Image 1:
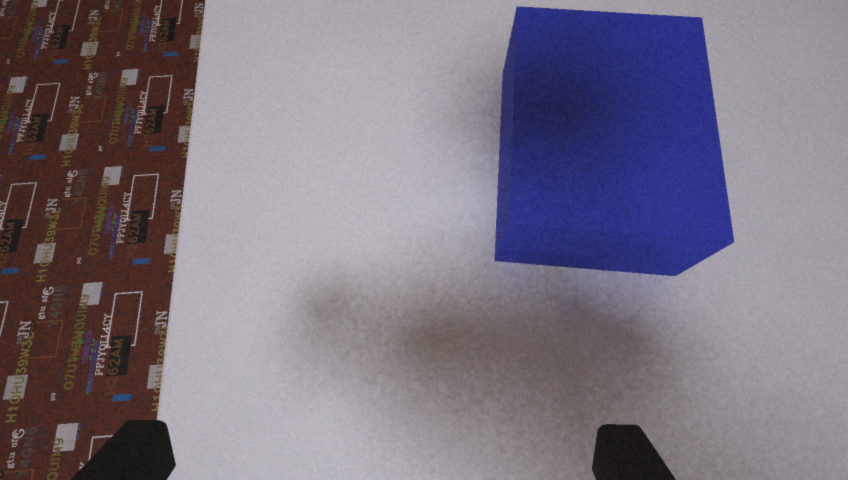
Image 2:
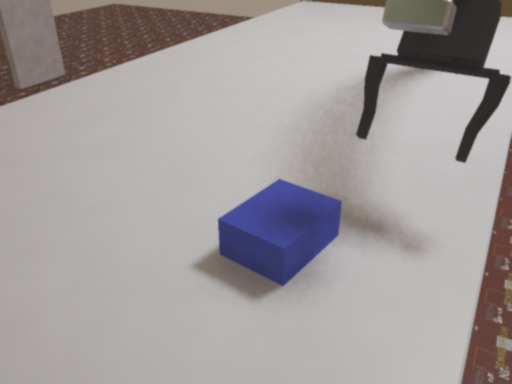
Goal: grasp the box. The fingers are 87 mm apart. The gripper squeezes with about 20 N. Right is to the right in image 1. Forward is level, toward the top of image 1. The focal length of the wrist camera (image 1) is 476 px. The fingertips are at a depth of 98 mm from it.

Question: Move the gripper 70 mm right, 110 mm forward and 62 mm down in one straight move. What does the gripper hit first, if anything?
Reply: The box

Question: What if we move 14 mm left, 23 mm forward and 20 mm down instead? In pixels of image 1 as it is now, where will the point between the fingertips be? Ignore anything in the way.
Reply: (340, 348)

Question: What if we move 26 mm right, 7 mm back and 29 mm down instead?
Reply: (493, 470)

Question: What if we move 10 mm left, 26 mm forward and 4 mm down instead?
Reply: (344, 323)
